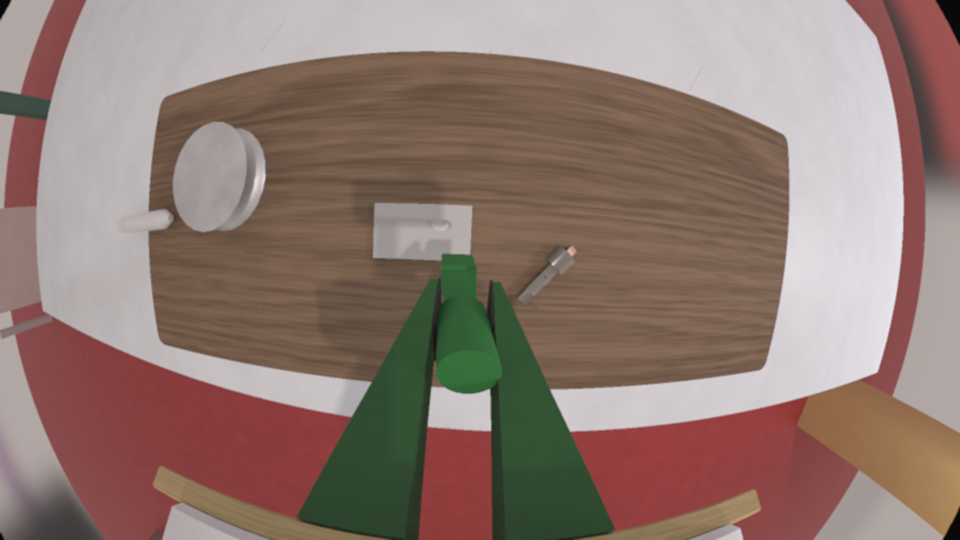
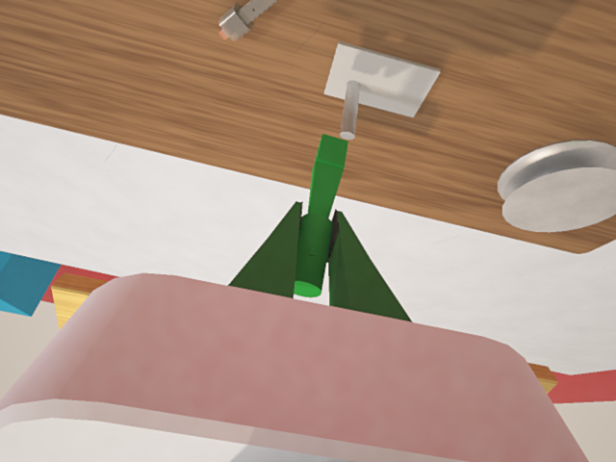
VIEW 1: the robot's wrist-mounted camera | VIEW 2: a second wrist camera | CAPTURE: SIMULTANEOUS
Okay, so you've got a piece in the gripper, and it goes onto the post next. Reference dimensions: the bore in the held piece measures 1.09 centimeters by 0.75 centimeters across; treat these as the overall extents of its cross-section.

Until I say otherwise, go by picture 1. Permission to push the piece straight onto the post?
Not yet. Swing the piece's back end 3 degrees to the left and 8 degrees toward the top of the picture, pivoting on its leading end. Move the piece 10 mm to the left and 20 mm toward the top of the picture. Then push it straight on.
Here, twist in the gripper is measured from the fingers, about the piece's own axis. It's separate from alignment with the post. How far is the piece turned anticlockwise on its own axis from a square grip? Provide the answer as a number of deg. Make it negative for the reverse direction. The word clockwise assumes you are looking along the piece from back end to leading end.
0
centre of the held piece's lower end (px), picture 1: (457, 265)
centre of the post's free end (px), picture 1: (439, 224)
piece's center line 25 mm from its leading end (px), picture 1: (458, 281)
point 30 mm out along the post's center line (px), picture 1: (435, 224)
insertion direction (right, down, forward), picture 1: [-0.03, -0.15, 0.99]
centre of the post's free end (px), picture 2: (347, 135)
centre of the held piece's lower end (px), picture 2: (332, 145)
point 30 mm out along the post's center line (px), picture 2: (342, 170)
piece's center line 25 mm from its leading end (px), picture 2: (326, 174)
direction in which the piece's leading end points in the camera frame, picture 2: [0.17, -0.76, 0.62]
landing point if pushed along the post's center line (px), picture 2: (338, 108)
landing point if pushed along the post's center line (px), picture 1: (458, 259)
